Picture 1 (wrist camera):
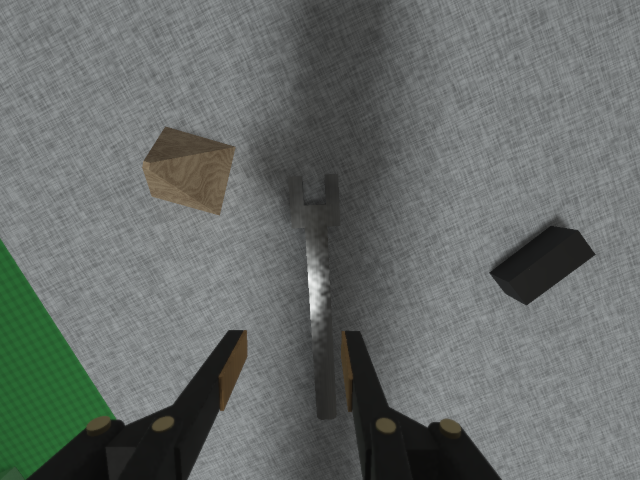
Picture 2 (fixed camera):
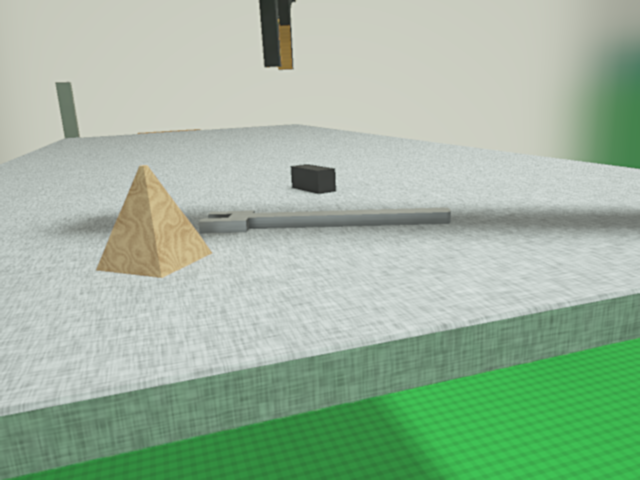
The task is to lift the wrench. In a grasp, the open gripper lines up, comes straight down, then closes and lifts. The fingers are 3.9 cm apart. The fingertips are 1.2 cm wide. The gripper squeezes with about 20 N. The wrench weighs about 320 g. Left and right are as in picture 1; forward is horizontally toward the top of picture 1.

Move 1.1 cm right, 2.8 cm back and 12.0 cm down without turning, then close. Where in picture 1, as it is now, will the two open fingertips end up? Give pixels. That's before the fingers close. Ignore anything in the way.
[296, 302] and [344, 303]

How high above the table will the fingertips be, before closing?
0.6 cm

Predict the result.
It's held firmly, and lifts cleanly.

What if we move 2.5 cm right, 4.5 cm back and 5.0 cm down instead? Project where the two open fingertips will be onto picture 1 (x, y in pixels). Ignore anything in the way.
[311, 371] and [376, 371]

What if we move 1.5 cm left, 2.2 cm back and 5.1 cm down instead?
[244, 334] and [310, 335]

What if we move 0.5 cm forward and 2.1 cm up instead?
[233, 358] and [345, 359]

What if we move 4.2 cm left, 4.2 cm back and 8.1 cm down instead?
[216, 342] and [272, 342]
